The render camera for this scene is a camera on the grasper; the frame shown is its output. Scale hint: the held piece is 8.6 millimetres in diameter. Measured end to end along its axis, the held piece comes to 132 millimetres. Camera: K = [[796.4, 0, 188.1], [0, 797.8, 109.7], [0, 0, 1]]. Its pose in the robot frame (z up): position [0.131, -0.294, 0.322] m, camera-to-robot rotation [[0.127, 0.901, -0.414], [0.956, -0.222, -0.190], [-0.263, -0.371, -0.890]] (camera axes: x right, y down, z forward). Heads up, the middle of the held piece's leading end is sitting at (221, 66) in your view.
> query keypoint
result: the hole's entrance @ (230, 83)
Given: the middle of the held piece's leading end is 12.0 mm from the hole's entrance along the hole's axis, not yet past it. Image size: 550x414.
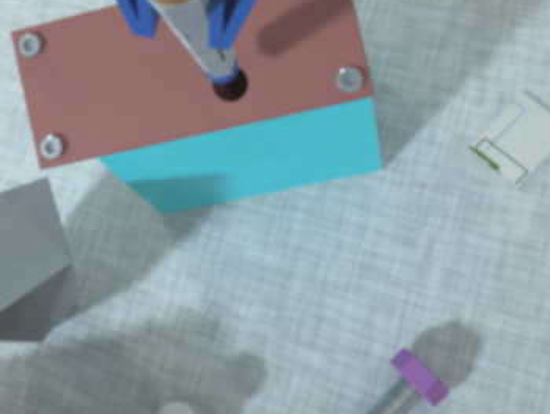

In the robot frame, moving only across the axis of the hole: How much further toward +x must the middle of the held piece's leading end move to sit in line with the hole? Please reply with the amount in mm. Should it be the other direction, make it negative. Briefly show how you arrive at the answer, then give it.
Move to the right ≈ 0.5 mm, along [0.21, 0.97, -0.09]
Move toward the bottom of the picture ≈ 4.0 mm, along [0.90, -0.22, -0.38]
x: 0.5 × 0.21 + 4.0 × 0.9 = 3.7 mm
Answer: 3.7

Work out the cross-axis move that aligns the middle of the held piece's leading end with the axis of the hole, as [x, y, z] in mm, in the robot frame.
[3.7, -0.4, -1.6]

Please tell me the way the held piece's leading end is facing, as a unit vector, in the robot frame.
[-0.36, -0.11, -0.92]

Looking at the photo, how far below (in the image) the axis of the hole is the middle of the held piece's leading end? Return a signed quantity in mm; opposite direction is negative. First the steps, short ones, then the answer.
Leading end at (221, 66), hole at (230, 83)
Gap along the axis ≈ 12.0 mm
Pushed straight in, it lands at (228, 68)
Its miss has a component of 15.1 px toward the top of the picture
Scale that way ≈ 3.74 px/mm
Offset = 15.1 / 3.74 = 4.0 mm
Answer: -4.0

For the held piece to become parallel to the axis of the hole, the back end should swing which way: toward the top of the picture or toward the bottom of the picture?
down

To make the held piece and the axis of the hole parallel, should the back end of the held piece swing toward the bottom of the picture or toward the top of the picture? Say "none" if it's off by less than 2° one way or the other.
down

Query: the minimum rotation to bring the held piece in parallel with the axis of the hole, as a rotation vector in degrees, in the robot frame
[6, 1, -3]

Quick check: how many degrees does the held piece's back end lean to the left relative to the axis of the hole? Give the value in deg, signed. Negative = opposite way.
-6

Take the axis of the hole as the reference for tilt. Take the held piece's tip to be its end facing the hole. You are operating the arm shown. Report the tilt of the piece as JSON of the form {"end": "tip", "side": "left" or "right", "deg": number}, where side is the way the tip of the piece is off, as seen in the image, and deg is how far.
{"end": "tip", "side": "left", "deg": 6}
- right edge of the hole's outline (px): (248, 83)
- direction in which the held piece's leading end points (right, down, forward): [0.09, 0.04, 1.00]
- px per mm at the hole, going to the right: 3.7
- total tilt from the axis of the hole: 7°
